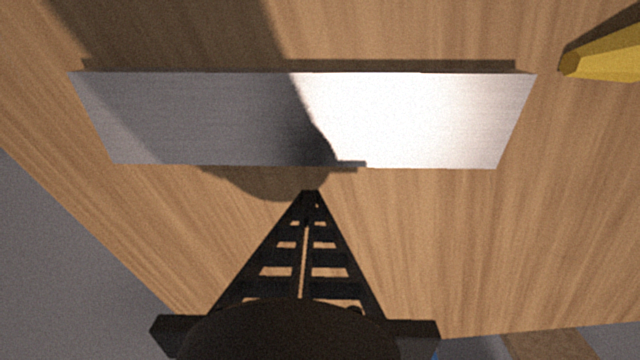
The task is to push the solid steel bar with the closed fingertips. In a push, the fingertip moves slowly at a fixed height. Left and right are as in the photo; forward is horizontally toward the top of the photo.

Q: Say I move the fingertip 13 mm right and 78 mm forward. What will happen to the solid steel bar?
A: It slides, and turns counterclockwise by about 25° (seen from above).
